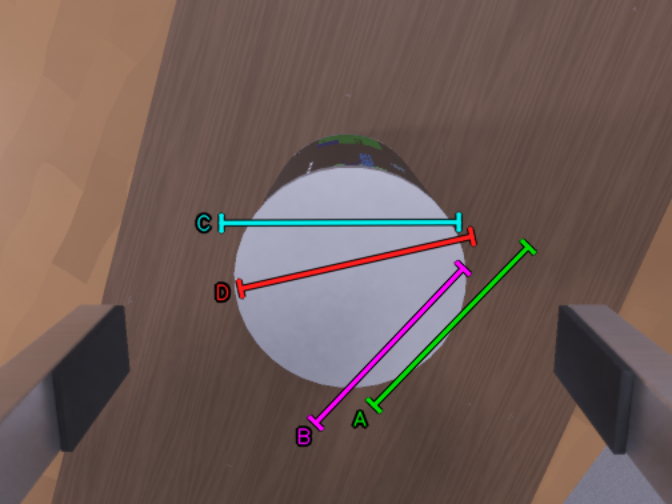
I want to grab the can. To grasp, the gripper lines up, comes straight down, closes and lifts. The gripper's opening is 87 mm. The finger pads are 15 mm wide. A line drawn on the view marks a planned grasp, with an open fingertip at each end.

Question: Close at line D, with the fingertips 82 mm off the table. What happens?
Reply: It's held firmly, and lifts cleanly.
